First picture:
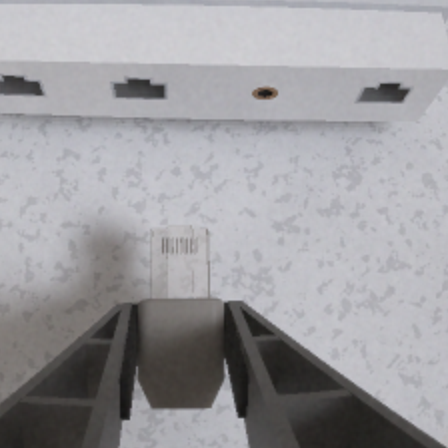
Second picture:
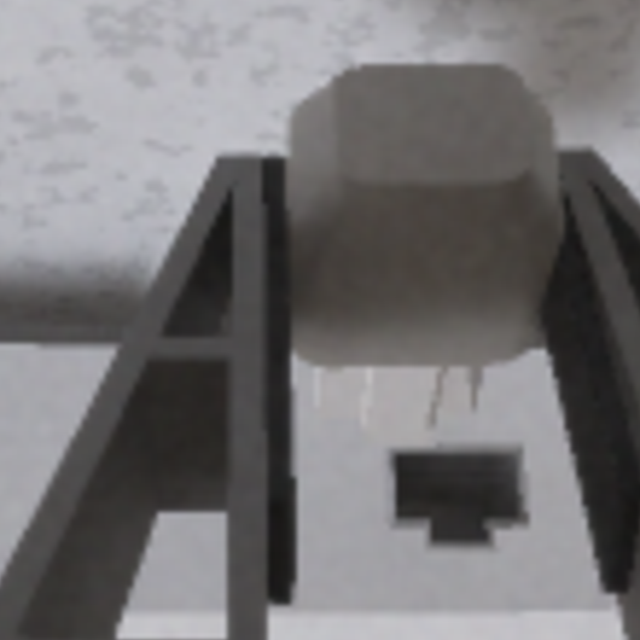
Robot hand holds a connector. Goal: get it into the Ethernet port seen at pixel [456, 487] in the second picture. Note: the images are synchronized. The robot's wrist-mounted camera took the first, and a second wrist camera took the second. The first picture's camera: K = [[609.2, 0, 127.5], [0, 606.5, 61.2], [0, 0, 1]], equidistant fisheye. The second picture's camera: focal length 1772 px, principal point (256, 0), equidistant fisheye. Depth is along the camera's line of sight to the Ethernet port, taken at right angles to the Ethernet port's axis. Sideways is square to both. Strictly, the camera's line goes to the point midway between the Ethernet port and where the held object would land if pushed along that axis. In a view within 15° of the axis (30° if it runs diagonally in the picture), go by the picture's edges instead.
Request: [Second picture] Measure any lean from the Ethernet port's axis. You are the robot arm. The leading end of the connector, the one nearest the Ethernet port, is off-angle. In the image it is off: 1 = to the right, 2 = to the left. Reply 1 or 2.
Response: 1
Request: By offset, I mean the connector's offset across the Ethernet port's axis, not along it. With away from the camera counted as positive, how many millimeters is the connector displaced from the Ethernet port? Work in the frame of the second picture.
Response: -7.4 mm
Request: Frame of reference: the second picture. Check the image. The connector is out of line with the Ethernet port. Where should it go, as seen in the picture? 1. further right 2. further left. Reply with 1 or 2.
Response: 1
